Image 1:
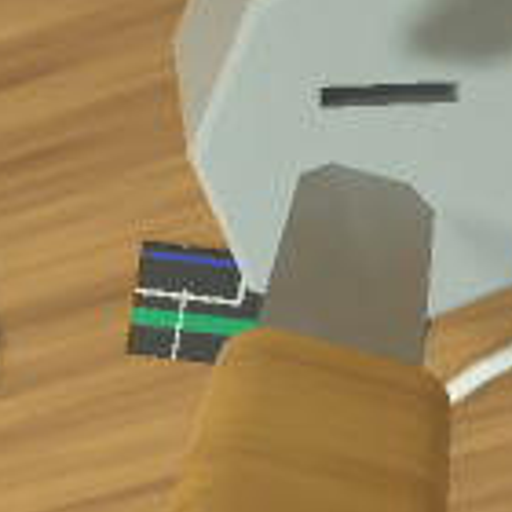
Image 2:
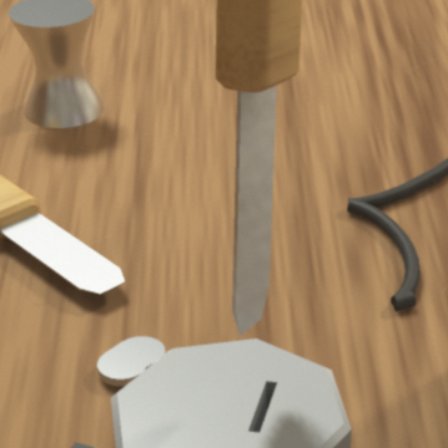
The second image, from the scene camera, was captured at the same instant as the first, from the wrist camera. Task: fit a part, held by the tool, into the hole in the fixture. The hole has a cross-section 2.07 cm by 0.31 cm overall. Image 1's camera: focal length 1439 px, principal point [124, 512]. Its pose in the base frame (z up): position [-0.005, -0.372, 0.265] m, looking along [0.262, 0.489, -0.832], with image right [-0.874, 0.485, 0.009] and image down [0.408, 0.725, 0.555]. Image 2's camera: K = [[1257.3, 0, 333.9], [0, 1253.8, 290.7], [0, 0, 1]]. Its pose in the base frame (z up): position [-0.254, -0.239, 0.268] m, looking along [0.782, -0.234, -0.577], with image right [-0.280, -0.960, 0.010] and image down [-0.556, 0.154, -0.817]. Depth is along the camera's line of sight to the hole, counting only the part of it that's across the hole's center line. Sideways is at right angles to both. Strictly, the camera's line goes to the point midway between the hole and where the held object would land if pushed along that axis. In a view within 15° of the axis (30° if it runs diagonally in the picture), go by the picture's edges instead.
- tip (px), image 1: [370, 174]
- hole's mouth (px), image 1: [389, 94]
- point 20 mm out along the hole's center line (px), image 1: [413, 140]
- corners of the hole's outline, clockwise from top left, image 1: [320, 87], [460, 81], [458, 102], [319, 107]
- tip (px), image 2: [250, 326]
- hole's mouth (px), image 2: [263, 406]
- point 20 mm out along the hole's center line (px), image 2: [261, 345]
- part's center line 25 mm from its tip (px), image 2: [253, 235]
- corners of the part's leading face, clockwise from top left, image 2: [239, 334], [259, 318], [261, 319], [241, 335]
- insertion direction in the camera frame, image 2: [-0.01, 0.82, 0.58]
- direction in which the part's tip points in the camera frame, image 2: [-0.05, 0.92, 0.39]
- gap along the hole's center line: 21.1 mm
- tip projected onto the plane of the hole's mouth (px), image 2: [252, 390]
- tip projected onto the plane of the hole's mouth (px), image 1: [348, 124]
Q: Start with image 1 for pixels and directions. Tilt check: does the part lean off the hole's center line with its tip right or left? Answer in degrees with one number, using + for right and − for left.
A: 11
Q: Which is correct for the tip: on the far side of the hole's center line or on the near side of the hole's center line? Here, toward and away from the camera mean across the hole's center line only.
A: far side
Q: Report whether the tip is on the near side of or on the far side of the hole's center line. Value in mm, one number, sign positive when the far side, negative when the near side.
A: 1.1
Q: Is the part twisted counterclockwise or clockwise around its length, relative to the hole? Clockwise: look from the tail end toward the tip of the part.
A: clockwise
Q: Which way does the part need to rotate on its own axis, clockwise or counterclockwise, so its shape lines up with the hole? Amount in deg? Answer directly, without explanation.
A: 14° counterclockwise
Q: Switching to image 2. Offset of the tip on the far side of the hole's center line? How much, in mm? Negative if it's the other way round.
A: 6.7
